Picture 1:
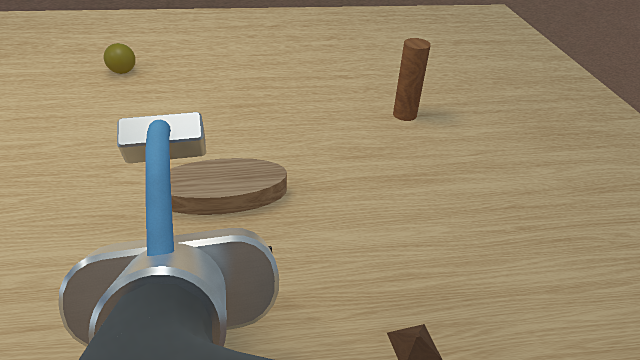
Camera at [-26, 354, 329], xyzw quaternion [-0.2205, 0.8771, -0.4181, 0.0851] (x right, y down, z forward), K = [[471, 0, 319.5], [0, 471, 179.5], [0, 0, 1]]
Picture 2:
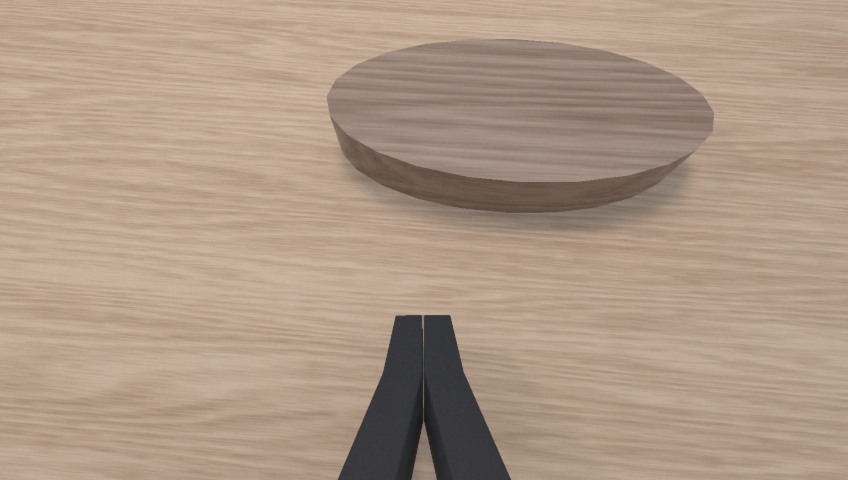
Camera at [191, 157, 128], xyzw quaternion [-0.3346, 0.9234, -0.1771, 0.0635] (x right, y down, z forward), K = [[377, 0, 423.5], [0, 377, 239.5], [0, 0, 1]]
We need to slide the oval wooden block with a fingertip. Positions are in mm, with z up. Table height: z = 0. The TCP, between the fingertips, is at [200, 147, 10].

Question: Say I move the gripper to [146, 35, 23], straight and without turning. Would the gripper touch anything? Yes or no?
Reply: No
